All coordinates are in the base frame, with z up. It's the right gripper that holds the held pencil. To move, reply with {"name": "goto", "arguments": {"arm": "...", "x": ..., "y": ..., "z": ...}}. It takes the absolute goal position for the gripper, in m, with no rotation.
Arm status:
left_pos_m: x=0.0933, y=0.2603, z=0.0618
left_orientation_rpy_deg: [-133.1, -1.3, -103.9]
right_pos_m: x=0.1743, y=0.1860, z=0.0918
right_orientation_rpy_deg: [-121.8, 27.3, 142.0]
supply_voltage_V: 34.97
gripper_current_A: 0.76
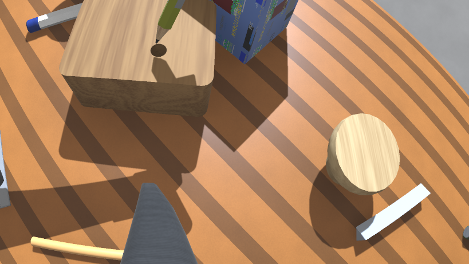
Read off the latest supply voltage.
34.97 V

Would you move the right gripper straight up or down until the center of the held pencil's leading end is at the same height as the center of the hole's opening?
{"name": "goto", "arguments": {"arm": "right", "x": 0.1743, "y": 0.1860, "z": 0.0859}}
